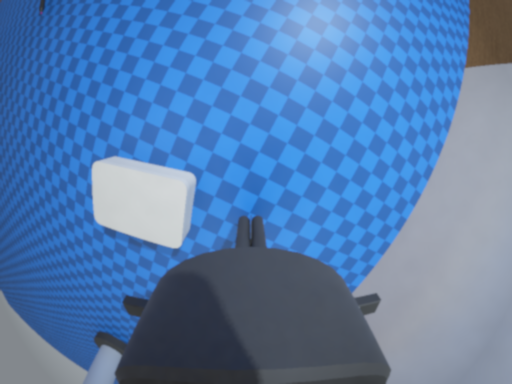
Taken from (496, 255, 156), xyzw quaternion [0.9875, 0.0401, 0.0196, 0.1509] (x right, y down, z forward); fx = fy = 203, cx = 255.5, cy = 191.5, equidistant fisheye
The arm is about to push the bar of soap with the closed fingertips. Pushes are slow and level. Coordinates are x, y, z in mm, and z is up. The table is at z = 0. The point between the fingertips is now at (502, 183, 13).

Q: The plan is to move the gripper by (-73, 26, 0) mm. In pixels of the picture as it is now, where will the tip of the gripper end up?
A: (160, 187)

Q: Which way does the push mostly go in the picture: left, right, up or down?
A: left

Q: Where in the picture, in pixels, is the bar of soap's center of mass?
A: (140, 199)

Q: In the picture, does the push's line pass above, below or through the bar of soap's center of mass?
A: Above it

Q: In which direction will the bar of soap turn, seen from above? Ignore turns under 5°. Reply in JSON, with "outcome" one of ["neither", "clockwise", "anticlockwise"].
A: {"outcome": "anticlockwise"}

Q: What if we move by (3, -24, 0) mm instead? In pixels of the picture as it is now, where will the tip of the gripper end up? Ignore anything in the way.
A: (251, 250)
